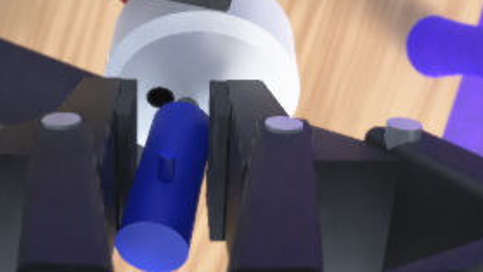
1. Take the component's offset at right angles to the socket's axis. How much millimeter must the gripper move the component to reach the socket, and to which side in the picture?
4.8 mm to the left
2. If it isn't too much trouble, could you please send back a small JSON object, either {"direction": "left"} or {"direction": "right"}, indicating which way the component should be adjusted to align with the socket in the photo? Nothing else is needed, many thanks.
{"direction": "left"}
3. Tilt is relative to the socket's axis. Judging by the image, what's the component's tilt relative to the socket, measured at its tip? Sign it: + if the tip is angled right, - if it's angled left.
6°
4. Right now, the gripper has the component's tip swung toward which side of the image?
Right
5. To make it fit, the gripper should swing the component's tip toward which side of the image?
Left
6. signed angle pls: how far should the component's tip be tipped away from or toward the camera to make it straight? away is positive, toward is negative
-6°
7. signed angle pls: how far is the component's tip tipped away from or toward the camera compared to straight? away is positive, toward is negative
+6°
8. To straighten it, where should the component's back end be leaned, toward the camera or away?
It should be leaned away from the camera.
